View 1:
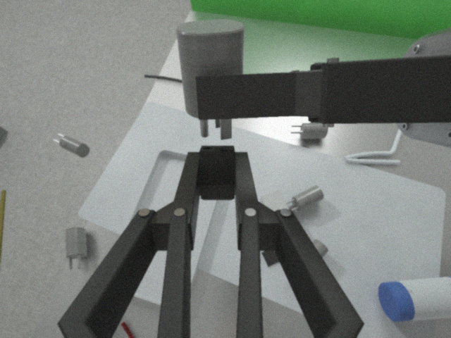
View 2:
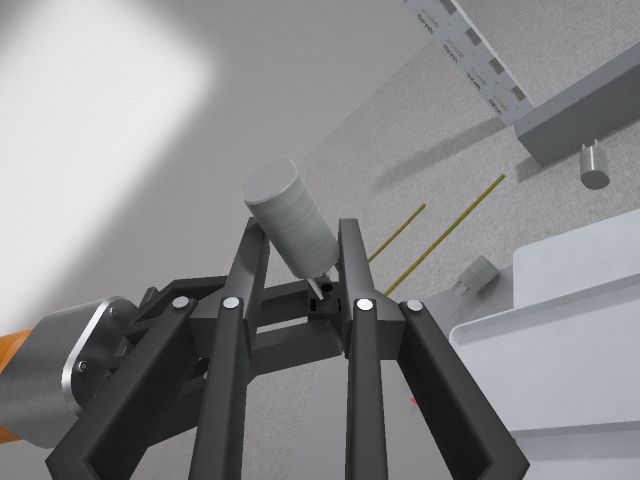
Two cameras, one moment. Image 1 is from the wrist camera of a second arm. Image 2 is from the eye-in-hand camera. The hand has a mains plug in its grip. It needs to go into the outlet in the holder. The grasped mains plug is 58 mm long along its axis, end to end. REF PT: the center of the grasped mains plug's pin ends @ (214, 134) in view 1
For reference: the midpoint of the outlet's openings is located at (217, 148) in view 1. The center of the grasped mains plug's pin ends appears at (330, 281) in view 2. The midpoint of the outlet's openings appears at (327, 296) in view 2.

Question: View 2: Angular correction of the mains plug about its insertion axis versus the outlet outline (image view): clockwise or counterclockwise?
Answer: clockwise

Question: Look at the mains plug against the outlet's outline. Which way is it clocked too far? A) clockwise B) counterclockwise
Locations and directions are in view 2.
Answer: B

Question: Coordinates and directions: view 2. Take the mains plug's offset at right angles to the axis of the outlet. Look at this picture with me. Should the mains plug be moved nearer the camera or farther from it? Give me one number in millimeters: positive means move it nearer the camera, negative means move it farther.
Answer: +1.7 mm

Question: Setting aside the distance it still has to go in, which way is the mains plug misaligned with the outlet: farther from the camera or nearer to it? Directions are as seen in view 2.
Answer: Farther

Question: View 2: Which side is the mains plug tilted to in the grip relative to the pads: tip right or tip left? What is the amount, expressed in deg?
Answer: 26 degrees right
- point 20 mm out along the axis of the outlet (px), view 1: (217, 113)
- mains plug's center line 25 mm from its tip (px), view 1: (213, 94)
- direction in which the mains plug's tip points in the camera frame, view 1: [0.01, 0.74, 0.67]
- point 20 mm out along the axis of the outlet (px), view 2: (328, 264)
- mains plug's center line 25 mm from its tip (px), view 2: (306, 242)
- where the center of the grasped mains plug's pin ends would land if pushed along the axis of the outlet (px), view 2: (329, 294)
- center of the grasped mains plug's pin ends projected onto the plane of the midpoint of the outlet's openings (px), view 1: (214, 147)
